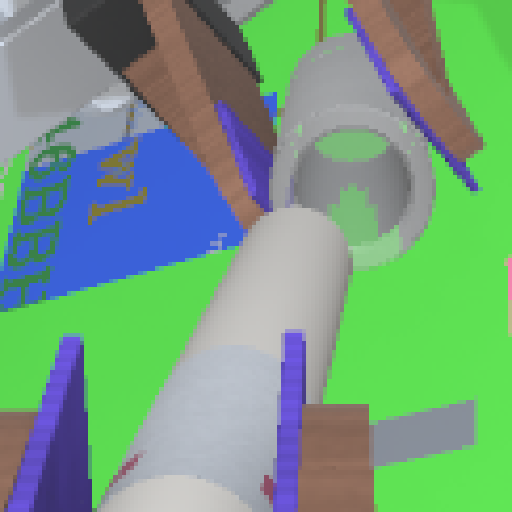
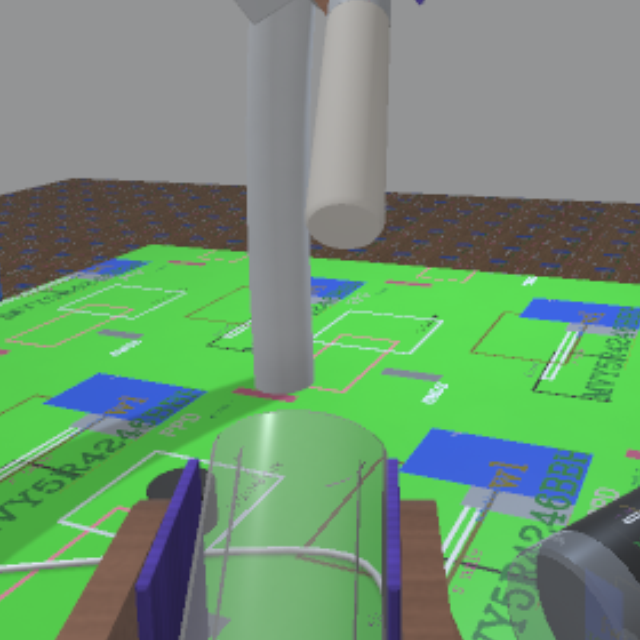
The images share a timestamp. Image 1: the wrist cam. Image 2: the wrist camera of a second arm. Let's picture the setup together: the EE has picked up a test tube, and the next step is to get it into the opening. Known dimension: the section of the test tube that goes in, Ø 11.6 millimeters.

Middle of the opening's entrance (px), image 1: (352, 189)
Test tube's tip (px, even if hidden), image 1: (296, 261)
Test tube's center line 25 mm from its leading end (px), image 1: (268, 335)
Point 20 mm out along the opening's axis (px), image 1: (353, 236)
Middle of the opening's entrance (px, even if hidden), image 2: (300, 455)
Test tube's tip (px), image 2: (344, 227)
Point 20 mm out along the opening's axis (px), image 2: (311, 317)
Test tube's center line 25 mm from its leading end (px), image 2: (352, 107)
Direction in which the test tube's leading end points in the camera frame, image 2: [-0.02, 0.73, -0.68]
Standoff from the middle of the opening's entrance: 32.7 mm
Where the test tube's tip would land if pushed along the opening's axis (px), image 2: (333, 436)
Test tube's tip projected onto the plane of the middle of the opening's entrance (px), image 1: (305, 180)
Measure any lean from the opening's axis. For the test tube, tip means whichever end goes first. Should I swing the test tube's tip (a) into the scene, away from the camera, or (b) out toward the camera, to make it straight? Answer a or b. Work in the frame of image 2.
b
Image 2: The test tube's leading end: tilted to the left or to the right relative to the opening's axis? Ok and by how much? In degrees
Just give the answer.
Left, 1°
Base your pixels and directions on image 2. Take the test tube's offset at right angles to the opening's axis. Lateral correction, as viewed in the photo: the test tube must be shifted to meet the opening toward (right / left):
Left
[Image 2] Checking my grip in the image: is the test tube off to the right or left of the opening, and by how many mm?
Right, 3.6 mm
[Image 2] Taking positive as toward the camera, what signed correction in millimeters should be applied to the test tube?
-4.7 mm
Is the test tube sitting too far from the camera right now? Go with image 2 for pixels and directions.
No
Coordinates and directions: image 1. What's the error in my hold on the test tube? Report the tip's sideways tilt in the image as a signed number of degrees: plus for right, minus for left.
3°
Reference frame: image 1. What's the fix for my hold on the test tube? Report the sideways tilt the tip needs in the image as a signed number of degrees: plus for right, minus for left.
-3°
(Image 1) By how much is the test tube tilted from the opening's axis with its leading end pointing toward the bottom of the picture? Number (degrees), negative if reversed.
3
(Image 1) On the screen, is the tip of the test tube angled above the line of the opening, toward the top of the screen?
No
